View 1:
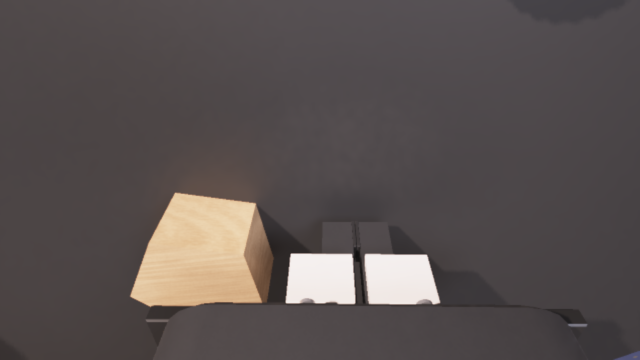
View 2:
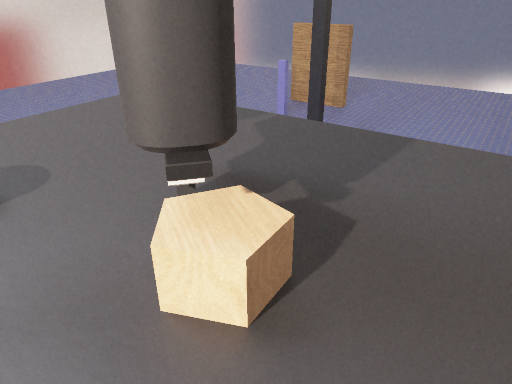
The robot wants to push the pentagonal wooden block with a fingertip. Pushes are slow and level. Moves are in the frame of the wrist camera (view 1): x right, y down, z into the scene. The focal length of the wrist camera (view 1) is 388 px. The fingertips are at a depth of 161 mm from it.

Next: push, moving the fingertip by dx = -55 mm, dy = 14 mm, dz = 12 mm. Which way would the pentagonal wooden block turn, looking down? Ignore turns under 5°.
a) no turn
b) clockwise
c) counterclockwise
b

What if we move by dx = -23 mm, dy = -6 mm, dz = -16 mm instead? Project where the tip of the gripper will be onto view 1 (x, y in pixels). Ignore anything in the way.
[297, 217]

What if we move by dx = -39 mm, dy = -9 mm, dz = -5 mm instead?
[257, 207]
